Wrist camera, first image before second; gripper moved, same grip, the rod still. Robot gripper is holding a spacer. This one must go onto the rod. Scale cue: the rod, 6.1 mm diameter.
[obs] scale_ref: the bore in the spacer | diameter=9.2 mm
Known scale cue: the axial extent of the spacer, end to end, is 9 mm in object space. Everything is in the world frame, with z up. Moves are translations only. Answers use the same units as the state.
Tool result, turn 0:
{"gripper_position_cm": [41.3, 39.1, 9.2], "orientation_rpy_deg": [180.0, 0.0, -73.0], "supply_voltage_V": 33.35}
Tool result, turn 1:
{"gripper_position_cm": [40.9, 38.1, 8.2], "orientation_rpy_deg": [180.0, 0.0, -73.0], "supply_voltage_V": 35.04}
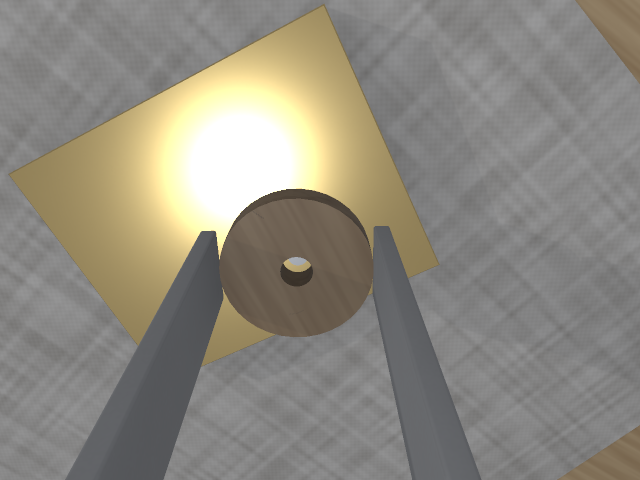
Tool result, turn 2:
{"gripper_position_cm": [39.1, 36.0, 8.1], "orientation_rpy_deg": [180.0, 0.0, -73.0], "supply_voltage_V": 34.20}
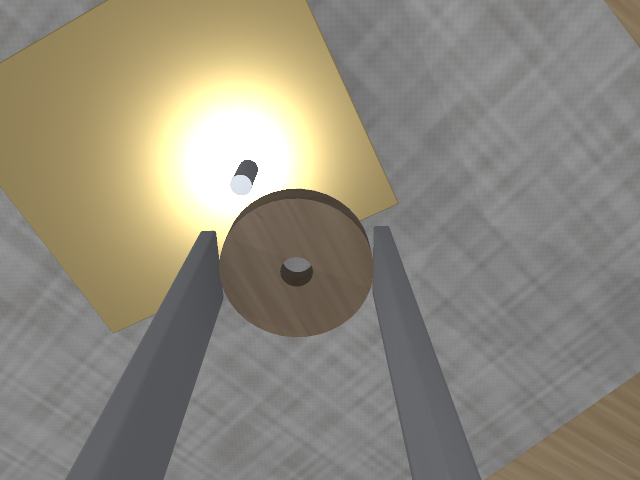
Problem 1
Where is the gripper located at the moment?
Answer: [39.1, 36.0, 8.1]
